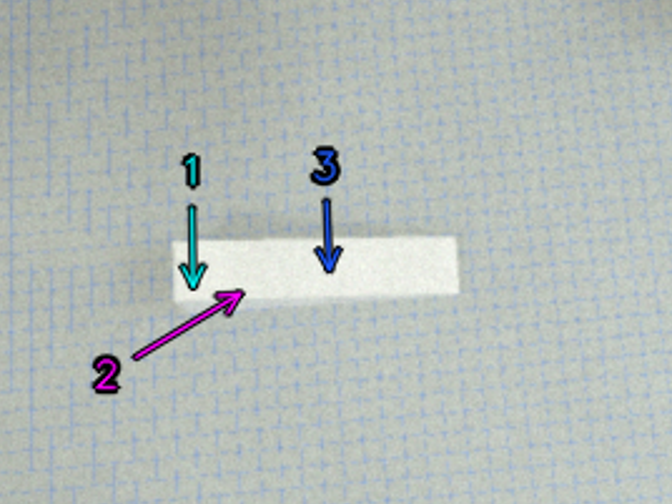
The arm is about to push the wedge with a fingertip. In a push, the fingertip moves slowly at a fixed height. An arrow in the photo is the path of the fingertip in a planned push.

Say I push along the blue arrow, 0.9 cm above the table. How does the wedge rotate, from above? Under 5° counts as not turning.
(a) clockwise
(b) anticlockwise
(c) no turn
a
